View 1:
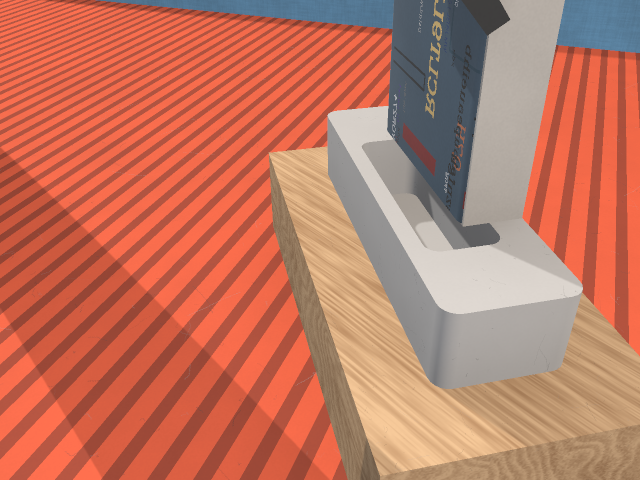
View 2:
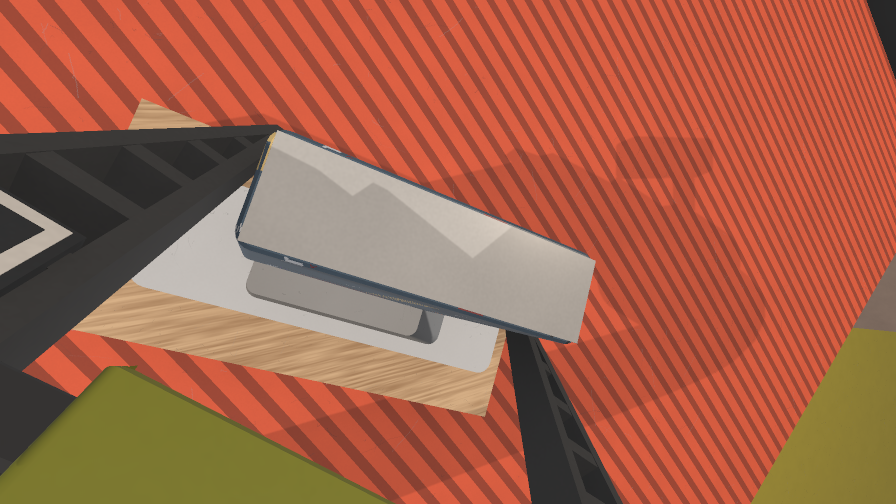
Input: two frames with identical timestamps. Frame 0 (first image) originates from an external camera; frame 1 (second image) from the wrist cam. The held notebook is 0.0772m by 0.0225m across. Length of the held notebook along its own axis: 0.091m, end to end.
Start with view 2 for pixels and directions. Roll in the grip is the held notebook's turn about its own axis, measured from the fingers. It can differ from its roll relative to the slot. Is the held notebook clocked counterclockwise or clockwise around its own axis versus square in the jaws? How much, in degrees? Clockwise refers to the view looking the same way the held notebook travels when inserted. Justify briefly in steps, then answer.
Across its leading end, its midline runs from (343, 285) to (359, 234)
Square in the fingers, that would run from (335, 281) to (366, 238)
So it's rolled about 18° counterclockwise
Final answer: Counterclockwise, 18°

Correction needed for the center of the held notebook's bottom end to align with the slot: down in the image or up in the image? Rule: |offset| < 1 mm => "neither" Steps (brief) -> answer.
Leading end at (351, 259), slot at (357, 291)
Gap along the axis ≈ 2.5 mm
Pushed straight in, it lands at (350, 259)
Its miss has a component of 32.3 px up in the image
Scale that way ≈ 2.49 px/mm
Offset = 32.3 / 2.49 = 13.0 mm
Final answer: Down

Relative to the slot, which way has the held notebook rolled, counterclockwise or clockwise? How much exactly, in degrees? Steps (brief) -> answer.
Across its leading end, its midline runs from (343, 285) to (359, 234)
Matched to the slot, that would run from (343, 285) to (360, 234)
So it's rolled about 1° counterclockwise
Final answer: Counterclockwise, 1°

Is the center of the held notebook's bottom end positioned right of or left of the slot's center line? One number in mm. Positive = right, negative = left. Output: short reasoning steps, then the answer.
Leading end at (351, 259), slot at (357, 291)
Gap along the axis ≈ 2.5 mm
Pushed straight in, it lands at (350, 259)
Its miss has a component of 7.2 px left
Scale that way ≈ 2.48 px/mm
Offset = 7.2 / 2.48 = 2.9 mm
Final answer: -2.9

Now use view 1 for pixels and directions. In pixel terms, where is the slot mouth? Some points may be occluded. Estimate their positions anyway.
(422, 186)

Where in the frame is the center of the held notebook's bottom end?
(446, 168)

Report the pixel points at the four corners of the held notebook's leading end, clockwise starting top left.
(386, 129), (434, 124), (522, 217), (461, 226)

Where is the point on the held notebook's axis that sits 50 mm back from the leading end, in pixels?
(461, 31)

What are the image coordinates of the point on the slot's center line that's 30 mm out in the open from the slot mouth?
(429, 107)

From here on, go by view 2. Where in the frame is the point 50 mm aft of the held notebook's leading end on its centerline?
(388, 256)

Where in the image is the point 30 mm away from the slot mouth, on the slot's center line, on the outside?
(377, 296)

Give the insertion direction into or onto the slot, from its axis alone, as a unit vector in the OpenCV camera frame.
[-0.42, 0.03, 0.91]

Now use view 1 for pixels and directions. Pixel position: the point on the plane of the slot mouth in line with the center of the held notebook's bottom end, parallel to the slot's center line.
(445, 174)

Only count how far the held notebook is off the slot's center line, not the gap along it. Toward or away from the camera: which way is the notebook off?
Away from the camera

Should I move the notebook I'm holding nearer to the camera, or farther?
I should move it nearer.
